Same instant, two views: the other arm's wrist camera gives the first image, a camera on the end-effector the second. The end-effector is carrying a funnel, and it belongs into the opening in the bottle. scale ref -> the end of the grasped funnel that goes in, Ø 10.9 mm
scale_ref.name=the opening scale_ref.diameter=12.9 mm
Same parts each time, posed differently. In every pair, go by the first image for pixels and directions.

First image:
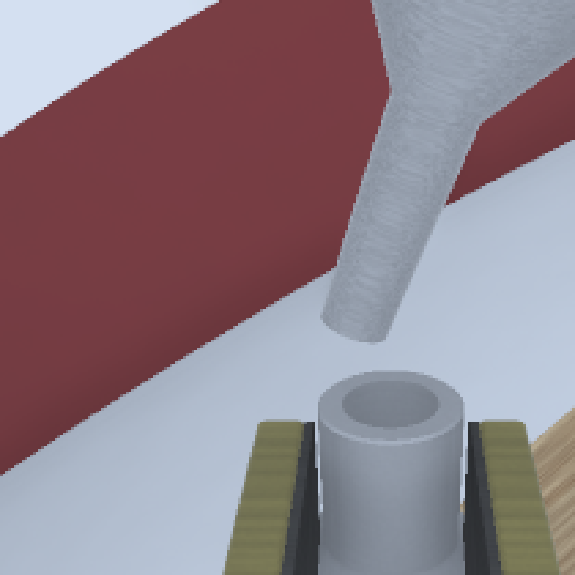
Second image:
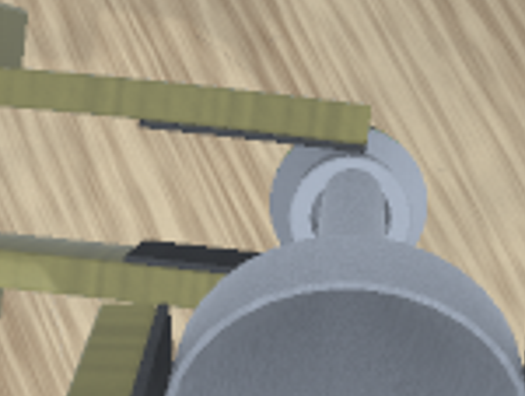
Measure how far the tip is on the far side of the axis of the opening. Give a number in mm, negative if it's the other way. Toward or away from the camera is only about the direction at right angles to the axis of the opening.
-0.4

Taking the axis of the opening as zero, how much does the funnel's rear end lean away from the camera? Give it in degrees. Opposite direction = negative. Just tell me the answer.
1
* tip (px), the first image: [353, 325]

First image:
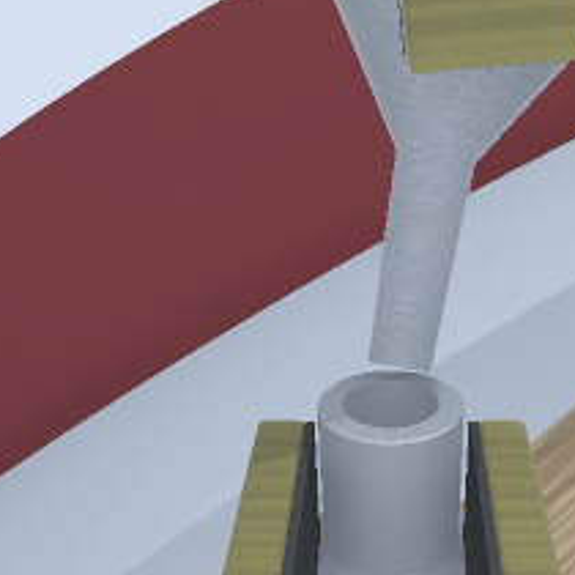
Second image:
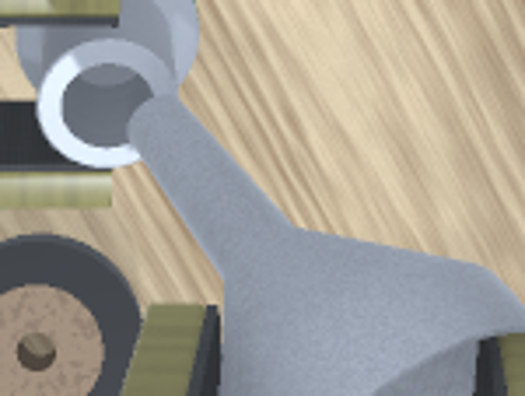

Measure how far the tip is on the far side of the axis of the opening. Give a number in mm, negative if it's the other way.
6.6

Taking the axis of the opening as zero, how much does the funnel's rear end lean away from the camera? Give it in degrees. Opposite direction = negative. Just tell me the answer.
24
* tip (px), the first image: [399, 366]

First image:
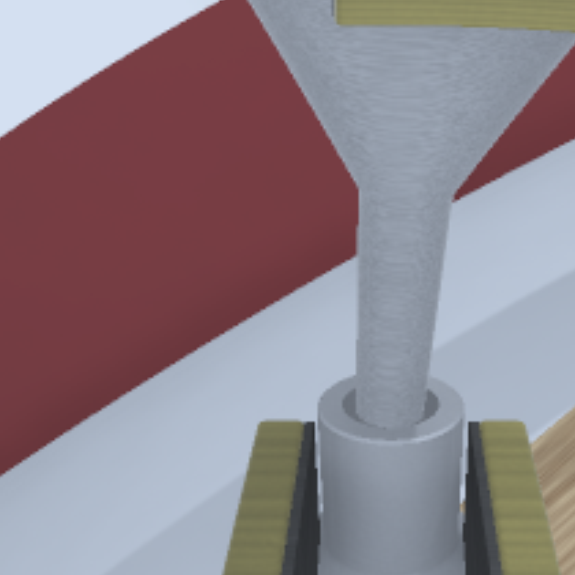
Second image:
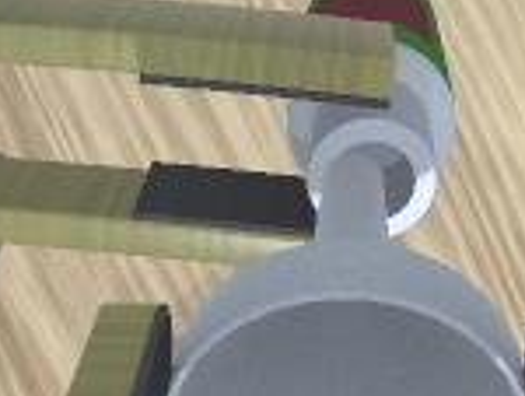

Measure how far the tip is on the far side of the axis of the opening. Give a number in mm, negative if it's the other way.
-2.9

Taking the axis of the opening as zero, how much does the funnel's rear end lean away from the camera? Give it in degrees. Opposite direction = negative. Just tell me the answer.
0
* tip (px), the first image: [389, 411]

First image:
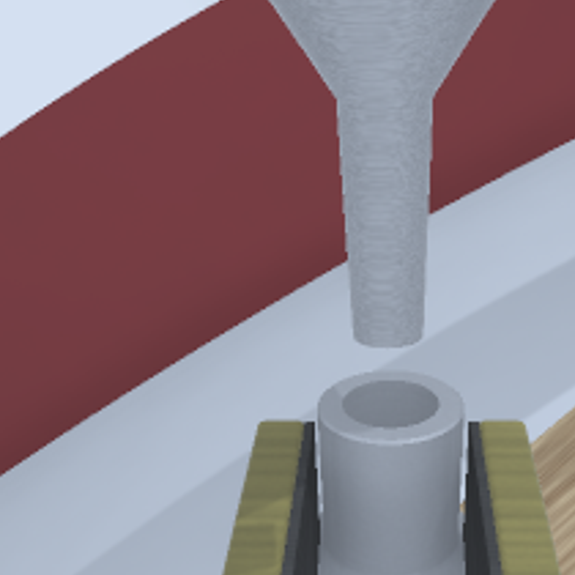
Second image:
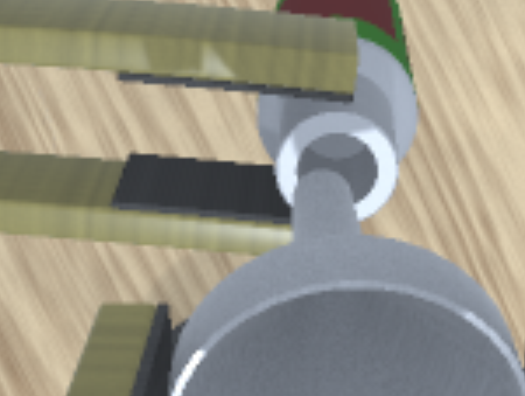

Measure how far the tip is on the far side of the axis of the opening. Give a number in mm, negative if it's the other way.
-2.3

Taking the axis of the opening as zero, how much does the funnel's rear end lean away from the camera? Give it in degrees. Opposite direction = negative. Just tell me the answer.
3
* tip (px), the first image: [388, 334]

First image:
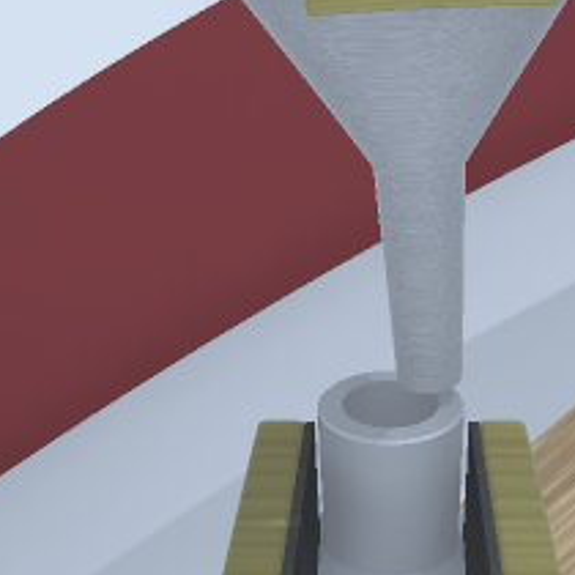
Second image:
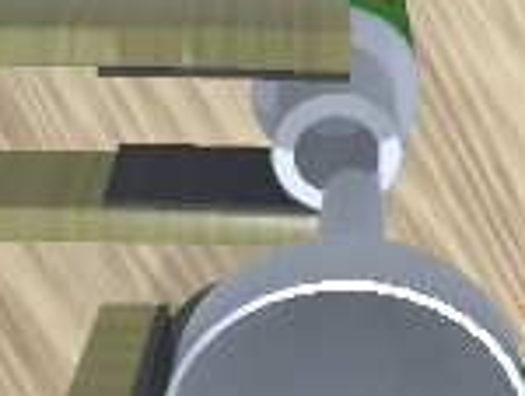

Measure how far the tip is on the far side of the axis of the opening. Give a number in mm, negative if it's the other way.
2.8

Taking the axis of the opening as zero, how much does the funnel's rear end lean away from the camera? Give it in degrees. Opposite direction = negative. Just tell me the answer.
-2
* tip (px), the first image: [429, 376]

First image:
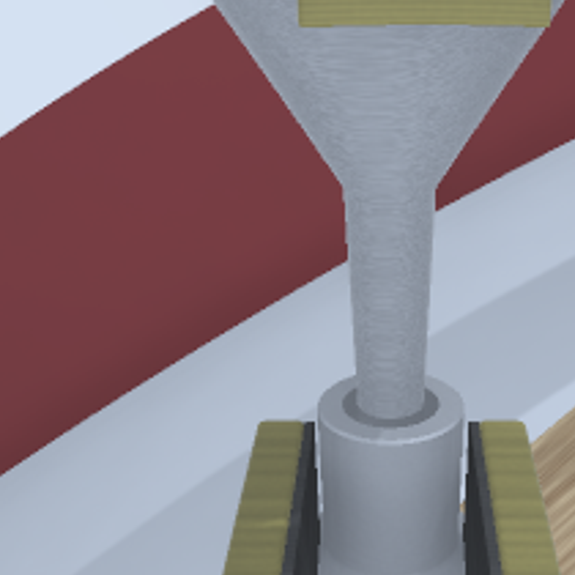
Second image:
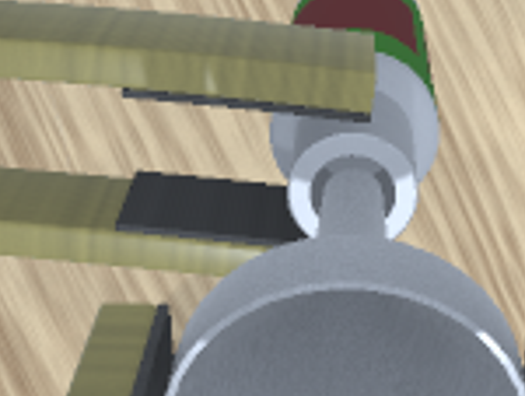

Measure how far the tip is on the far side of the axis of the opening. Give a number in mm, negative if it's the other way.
0.0

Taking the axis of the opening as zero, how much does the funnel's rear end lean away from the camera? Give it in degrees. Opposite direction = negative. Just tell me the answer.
0
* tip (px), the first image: [390, 402]
